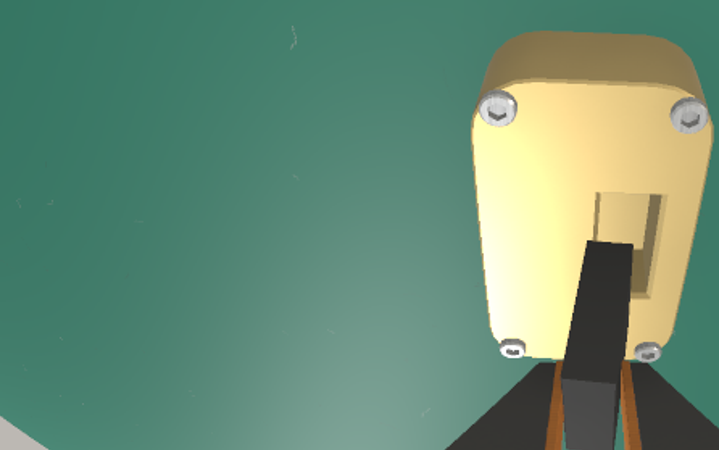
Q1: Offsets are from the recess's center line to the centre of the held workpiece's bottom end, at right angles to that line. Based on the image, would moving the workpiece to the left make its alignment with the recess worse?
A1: Yes
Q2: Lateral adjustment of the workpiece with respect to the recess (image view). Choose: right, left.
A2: Right
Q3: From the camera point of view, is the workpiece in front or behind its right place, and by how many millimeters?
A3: Behind, 7 mm
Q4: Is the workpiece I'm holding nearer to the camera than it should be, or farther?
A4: It's farther than it should be.
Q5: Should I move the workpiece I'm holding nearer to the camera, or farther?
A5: I should move it nearer.
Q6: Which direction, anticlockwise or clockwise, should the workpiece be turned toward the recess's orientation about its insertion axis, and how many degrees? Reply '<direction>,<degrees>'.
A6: clockwise,3
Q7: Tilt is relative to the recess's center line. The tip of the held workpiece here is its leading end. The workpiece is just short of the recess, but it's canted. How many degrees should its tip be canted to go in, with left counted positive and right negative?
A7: +7°
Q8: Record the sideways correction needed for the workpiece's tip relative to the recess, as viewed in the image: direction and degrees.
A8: Left, 7°
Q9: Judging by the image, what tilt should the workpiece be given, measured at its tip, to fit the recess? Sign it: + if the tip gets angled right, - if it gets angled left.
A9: -7°
